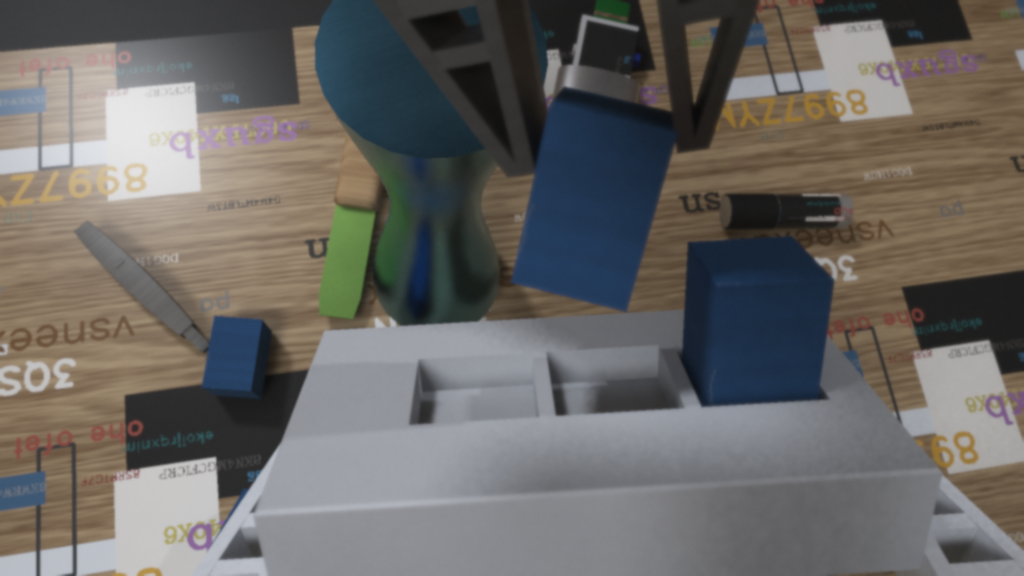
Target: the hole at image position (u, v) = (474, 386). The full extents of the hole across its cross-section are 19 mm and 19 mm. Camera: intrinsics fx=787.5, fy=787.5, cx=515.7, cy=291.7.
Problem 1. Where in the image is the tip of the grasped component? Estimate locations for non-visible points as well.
(573, 276)
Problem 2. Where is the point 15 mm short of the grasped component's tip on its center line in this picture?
(598, 180)
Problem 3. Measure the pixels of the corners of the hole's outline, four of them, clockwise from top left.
(418, 359), (531, 352), (539, 417), (408, 425)
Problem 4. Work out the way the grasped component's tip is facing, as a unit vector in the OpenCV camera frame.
[-0.20, 0.90, 0.40]
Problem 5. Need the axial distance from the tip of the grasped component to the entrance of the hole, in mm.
17.6
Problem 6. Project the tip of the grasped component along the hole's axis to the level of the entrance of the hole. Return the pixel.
(575, 378)
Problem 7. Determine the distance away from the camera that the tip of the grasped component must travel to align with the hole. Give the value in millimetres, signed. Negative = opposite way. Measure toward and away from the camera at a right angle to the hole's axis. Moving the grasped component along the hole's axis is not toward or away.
-0.8
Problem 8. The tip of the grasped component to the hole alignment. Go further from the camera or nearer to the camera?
nearer
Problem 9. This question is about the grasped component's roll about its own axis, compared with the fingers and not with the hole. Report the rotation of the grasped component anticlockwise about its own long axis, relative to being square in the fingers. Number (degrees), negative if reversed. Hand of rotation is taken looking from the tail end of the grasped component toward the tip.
3
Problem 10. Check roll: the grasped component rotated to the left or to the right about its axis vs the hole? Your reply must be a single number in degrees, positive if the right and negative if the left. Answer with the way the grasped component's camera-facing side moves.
-12
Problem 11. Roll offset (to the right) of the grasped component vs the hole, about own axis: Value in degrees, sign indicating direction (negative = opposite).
-12
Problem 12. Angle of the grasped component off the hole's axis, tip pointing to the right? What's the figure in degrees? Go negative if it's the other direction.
-14
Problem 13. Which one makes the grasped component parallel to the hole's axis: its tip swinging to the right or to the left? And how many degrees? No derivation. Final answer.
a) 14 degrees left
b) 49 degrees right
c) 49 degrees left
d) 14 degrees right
d
